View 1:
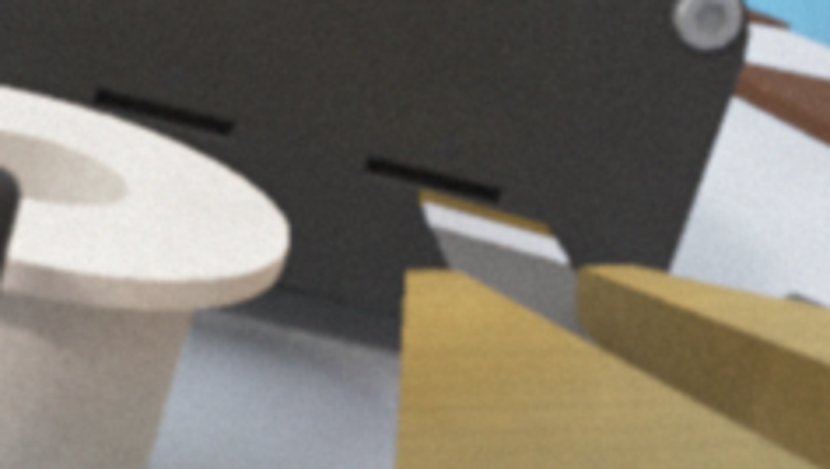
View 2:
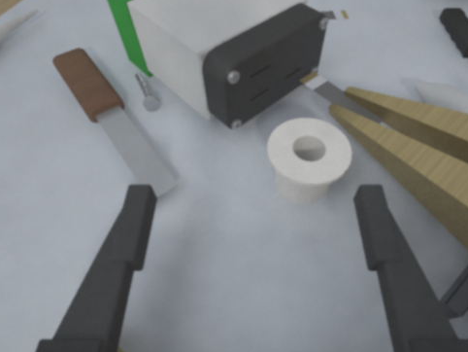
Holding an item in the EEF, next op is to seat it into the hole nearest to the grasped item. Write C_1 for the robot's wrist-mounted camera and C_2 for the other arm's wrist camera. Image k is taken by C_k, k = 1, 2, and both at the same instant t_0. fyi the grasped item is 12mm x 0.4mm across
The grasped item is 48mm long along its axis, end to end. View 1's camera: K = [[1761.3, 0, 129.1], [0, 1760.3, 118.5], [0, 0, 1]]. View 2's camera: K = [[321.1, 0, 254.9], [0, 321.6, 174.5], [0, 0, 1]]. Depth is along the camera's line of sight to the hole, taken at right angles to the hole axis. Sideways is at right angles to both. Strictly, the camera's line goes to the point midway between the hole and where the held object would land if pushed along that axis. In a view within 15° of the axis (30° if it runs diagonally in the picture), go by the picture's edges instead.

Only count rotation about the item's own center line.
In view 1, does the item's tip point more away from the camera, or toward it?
away

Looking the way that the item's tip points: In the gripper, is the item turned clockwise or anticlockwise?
clockwise

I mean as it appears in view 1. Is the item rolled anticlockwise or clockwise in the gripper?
clockwise

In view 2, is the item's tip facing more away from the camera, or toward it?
away

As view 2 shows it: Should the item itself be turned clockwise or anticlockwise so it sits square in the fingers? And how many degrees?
anticlockwise, 18 deg
